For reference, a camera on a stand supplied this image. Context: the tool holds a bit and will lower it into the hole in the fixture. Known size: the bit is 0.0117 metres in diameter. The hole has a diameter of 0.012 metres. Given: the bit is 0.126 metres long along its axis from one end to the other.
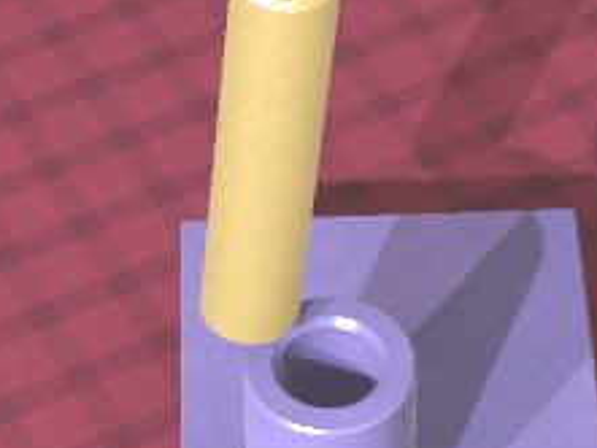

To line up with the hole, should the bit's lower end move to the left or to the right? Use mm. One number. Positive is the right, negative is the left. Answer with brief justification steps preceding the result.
Leading end at (249, 312), hole at (330, 362)
Gap along the axis ≈ 1.6 mm
Pushed straight in, it lands at (249, 320)
Its miss has a component of 79.8 px to the left
Scale that way ≈ 8.51 px/mm
Offset = 79.8 / 8.51 = 9.4 mm
Final answer: 9.4

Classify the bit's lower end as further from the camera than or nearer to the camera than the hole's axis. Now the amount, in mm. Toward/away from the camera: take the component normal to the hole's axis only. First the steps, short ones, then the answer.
Leading end at (249, 312), hole at (330, 362)
Gap along the axis ≈ 1.6 mm
Pushed straight in, it lands at (249, 320)
Its miss has a component of 43.6 px further from the camera
Scale that way ≈ 6.68 px/mm
Offset = 43.6 / 6.68 = 6.5 mm
Final answer: Further, 6.5 mm

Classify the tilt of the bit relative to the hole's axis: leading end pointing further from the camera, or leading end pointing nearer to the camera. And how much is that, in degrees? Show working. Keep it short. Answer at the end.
Leading end at (249, 312)
30 mm back along its center line: (268, 138)
If it were straight, that would be at (243, 140)
The difference has a component of 2.2 px further from the camera
At about 6.63 px/mm, that's 2.2 / 6.63 = 0.3 mm
Its top leans asin(0.3 / 30) = 1° that way, so its leading end points nearer to the camera
Final answer: Nearer, 1°
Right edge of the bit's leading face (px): (288, 313)
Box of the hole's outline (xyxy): [279, 322, 381, 403]
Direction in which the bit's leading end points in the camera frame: [-0.11, 0.73, 0.68]
